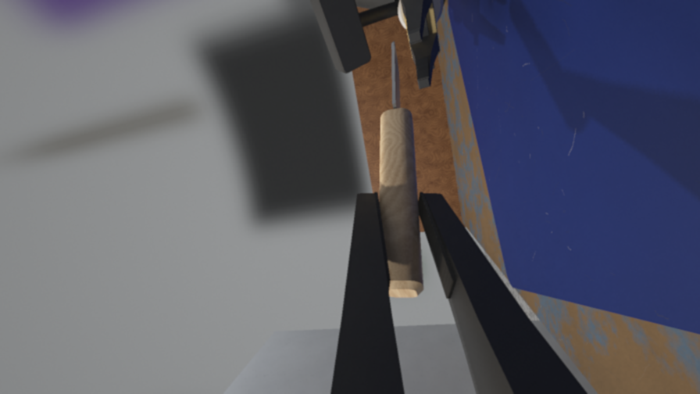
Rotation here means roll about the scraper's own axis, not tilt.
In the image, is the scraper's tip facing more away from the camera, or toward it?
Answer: Away
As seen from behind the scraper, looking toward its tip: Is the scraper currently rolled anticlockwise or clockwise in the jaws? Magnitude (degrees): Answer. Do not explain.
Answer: Anticlockwise, 16°
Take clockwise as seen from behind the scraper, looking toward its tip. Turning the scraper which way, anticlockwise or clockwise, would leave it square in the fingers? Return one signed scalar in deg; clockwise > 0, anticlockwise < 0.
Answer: 16
